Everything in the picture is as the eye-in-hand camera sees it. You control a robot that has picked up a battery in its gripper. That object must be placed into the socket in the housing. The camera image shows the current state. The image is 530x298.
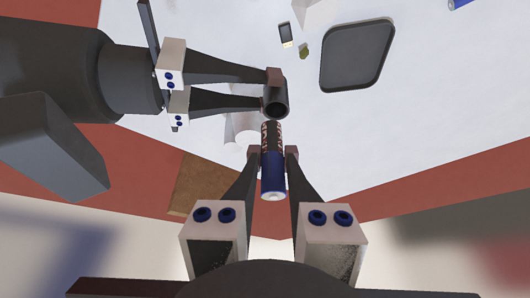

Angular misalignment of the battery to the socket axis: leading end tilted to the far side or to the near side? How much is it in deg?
0.9° to the near side

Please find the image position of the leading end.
[271, 126]

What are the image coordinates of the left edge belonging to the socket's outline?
[265, 111]

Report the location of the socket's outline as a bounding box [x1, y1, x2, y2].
[265, 103, 286, 118]

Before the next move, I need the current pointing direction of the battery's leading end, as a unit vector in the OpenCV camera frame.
[-0.01, -0.82, 0.57]

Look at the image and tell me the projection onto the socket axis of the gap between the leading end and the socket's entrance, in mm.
18.3

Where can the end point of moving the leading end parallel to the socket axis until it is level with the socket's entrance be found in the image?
[271, 112]

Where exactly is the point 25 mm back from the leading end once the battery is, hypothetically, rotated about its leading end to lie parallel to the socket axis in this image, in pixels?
[271, 149]
